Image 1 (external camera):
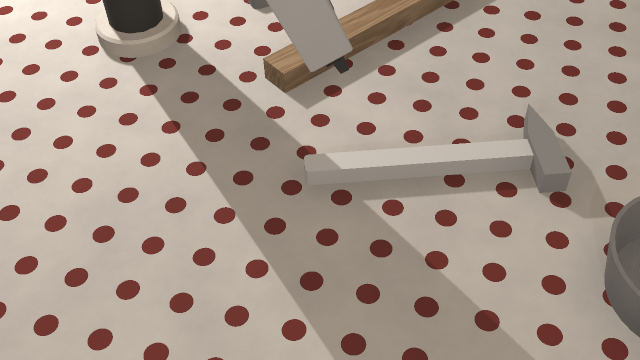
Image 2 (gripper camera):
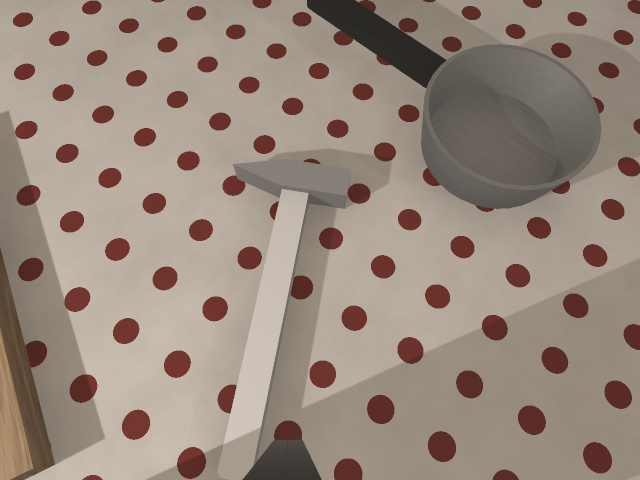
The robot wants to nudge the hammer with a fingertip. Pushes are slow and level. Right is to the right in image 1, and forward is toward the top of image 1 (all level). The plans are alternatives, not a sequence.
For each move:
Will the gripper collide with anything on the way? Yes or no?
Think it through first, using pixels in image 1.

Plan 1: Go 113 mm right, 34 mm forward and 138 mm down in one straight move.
Path of the gripper's tip: [343, 68] to [472, 167]
Height above the table: 145 mm to 7 mm
After 168 mm, a finger hits the hammer at [461, 160].
Answer: Yes

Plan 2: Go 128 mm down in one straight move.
Path of the gripper's tip: [343, 68] to [343, 191]
Height above the table: 145 mm to 16 mm
Nothing is in the way.
Answer: No

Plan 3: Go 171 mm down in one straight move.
Path of the gripper's tip: [343, 68] to [343, 224]
Height above the table: 145 mm to -27 mm
After 145 mm, a finger hits the table at [342, 208].
Answer: Yes
